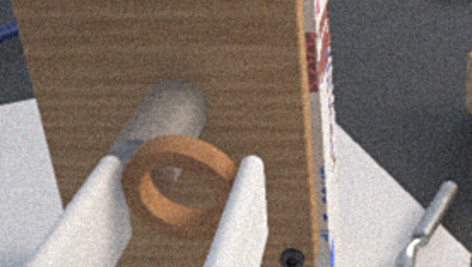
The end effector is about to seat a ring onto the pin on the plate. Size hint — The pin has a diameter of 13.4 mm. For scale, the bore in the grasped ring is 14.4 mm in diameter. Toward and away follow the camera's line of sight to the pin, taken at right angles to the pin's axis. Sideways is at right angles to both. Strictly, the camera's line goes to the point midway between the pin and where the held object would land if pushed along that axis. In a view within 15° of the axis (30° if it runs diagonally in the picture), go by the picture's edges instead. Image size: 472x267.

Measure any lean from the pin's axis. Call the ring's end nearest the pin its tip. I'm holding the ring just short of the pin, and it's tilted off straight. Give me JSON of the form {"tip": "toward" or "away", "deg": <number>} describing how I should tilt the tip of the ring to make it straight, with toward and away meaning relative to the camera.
{"tip": "away", "deg": 12}

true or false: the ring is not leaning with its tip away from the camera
true

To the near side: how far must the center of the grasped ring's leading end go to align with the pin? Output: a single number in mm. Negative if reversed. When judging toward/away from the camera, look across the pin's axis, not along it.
-6
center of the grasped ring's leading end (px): (188, 179)
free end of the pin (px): (139, 170)
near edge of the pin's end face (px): (153, 144)
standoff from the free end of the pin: 4 mm
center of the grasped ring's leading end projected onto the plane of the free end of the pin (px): (193, 168)
